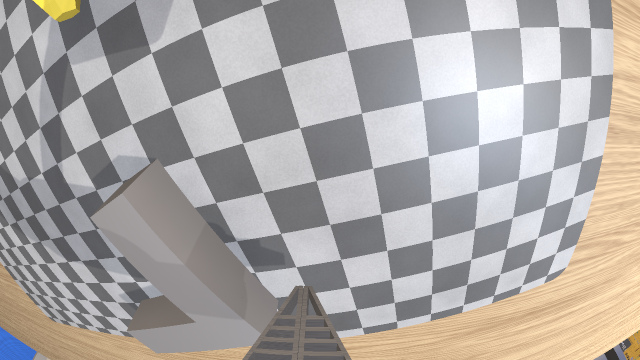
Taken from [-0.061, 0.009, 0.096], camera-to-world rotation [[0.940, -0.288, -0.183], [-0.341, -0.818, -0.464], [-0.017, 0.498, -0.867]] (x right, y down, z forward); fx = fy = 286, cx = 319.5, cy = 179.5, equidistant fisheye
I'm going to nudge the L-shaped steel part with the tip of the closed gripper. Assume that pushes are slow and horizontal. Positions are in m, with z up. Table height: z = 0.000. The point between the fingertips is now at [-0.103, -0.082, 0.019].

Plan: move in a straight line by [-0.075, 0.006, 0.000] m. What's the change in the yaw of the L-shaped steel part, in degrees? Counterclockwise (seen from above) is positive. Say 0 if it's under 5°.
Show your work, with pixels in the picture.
The push goes from [304, 291] to [170, 301].
In the picture, it goes mostly left.
The center of mass is at [186, 296]. Projected to the push's height, it's at [183, 303].
The push's line passes through the center of mass.
Pushing left, through the center of mass, slides it with almost no turn.
Answer: 0

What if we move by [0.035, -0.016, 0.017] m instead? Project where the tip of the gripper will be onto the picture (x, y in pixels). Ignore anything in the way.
[395, 325]
